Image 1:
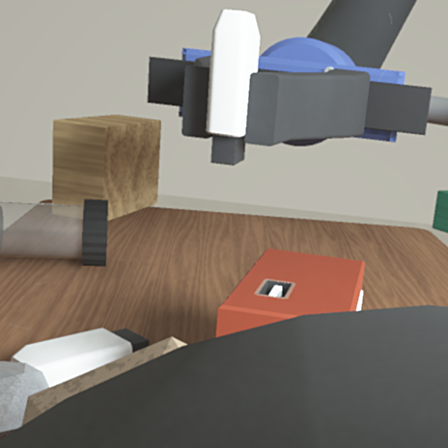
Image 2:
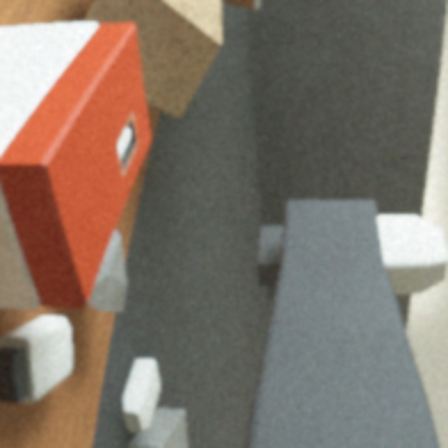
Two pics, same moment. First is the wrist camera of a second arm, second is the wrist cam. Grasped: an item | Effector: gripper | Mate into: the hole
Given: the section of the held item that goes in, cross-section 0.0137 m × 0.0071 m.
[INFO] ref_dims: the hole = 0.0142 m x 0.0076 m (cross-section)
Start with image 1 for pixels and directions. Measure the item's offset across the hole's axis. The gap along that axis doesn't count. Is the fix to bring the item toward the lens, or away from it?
Toward the lens, 21 mm.

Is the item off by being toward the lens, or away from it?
Away from the lens, 21 mm.

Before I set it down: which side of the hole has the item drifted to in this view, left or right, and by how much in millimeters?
Left, 17 millimeters

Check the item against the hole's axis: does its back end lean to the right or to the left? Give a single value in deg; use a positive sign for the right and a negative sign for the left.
0

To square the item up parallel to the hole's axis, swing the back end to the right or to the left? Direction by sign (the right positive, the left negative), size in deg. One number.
0
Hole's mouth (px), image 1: [275, 288]
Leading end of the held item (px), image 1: [227, 161]
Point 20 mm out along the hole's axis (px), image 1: [281, 221]
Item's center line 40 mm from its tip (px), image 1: [237, 23]
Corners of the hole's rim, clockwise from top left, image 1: [267, 280], [292, 283], [284, 297], [257, 293]
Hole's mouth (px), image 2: [127, 143]
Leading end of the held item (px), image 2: [259, 255]
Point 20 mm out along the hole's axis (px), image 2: [207, 143]
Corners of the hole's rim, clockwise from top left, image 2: [132, 115], [136, 141], [123, 172], [118, 145]
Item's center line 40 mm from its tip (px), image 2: [429, 254]
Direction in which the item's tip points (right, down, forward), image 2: [-1.00, 0.00, -0.04]
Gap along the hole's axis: 32 mm
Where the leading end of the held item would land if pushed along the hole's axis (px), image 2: [125, 253]
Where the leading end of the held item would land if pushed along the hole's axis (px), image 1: [220, 264]

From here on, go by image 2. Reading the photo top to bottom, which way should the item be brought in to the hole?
Toward the top
